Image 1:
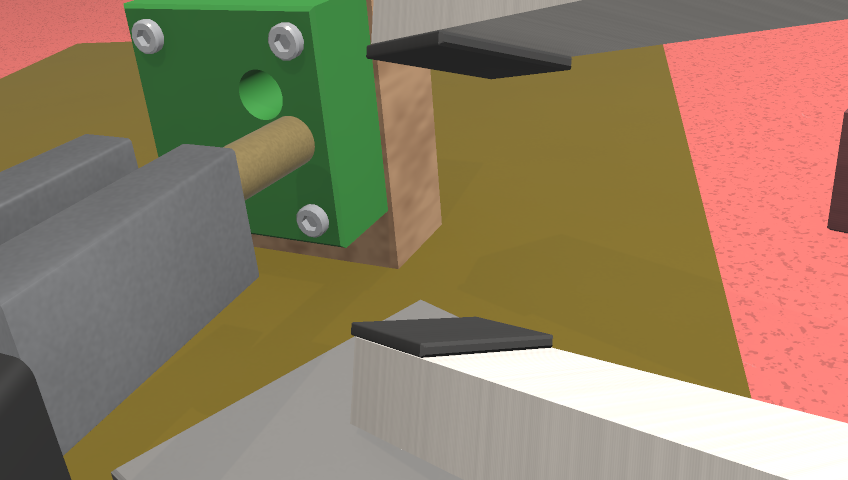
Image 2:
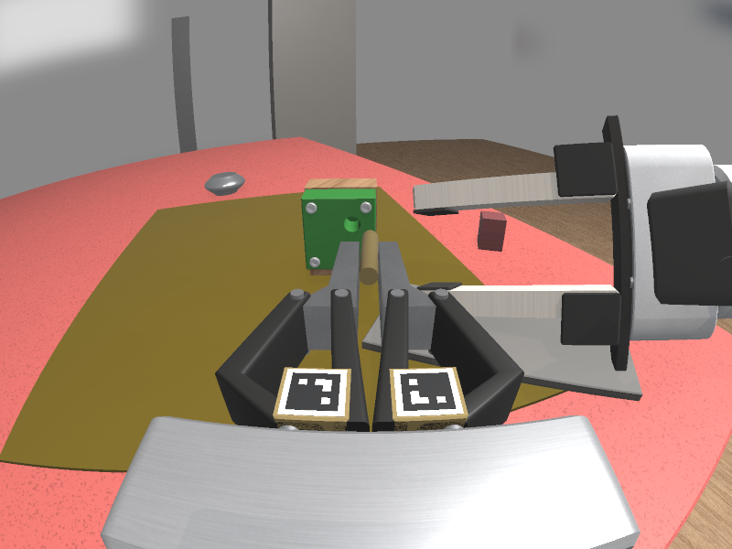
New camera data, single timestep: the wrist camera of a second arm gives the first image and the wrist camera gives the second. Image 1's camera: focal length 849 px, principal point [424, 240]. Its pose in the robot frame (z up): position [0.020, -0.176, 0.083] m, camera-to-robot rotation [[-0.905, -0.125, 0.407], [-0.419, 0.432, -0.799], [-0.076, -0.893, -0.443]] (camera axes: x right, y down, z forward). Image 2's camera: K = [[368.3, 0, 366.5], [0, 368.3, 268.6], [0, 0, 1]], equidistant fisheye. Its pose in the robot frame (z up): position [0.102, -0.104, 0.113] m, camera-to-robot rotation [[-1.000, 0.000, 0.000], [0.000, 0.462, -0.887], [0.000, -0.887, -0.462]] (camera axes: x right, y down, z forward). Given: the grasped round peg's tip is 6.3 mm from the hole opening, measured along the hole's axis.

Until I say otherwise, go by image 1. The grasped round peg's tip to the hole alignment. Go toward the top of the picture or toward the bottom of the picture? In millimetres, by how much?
up, 9.3 mm

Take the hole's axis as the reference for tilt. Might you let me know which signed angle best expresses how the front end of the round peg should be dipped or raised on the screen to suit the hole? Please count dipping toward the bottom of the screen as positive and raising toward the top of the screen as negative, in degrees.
-2°

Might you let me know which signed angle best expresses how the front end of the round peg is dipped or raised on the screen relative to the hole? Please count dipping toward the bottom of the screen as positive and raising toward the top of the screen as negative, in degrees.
+2°

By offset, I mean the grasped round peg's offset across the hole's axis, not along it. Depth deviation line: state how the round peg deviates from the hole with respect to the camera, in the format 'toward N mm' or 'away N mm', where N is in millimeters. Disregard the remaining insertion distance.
toward 6.3 mm

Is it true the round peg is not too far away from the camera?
Yes

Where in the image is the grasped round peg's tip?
[292, 140]

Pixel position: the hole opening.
[260, 95]

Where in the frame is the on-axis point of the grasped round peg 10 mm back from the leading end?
[257, 160]

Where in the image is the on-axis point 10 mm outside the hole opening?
[225, 112]

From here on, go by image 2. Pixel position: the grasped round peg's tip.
[370, 237]

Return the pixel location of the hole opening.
[352, 224]

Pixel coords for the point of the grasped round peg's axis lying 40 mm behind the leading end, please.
[368, 270]

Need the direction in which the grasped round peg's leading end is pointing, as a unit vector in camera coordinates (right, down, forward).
[0.02, -0.44, 0.90]

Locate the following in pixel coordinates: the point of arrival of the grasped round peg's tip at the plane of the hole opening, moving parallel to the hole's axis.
[370, 233]

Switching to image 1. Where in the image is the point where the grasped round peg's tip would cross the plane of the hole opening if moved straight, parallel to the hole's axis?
[312, 128]

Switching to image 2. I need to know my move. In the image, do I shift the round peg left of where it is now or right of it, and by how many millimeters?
Left of it, 10.1 mm

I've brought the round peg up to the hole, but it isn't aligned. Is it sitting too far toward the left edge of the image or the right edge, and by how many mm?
The right edge, 10.1 mm
